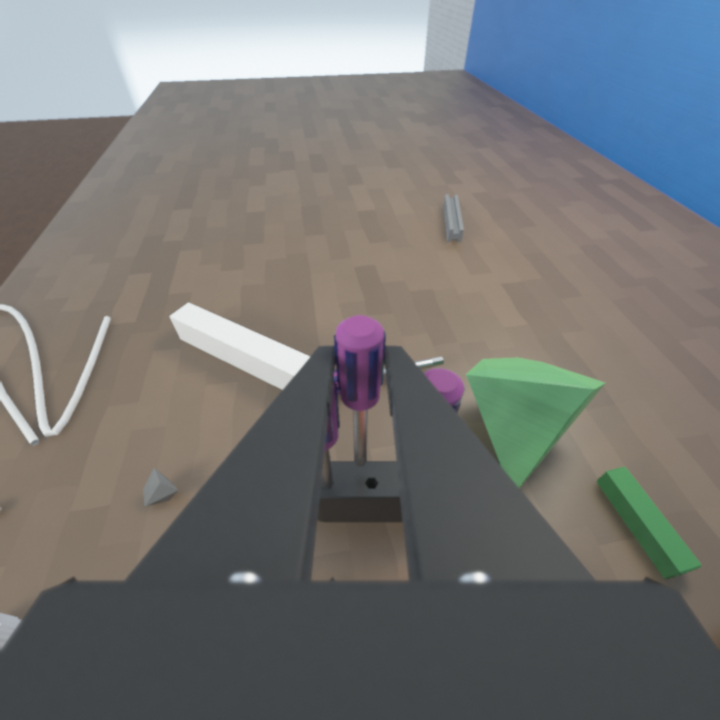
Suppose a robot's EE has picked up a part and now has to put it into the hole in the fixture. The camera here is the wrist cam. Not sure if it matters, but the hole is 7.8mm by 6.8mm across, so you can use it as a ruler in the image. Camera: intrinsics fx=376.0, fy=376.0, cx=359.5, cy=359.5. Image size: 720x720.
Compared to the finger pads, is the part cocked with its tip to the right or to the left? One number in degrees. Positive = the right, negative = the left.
0

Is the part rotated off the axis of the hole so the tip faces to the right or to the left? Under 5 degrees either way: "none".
none

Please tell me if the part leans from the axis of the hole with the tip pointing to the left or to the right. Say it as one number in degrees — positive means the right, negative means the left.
0

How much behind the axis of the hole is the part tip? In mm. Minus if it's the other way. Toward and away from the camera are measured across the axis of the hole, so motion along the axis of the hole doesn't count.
6.6

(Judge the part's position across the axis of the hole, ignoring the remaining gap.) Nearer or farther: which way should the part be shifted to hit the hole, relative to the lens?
Nearer

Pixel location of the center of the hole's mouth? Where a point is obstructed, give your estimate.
x=371, y=483

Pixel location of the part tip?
x=360, y=461

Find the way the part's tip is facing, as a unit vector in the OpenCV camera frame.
[0.00, 0.68, 0.73]

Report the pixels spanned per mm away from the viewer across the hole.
1.7

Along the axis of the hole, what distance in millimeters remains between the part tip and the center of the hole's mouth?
12.5 mm

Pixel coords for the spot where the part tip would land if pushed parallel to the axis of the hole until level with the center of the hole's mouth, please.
x=360, y=471

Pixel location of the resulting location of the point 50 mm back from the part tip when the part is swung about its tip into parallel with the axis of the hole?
x=360, y=409
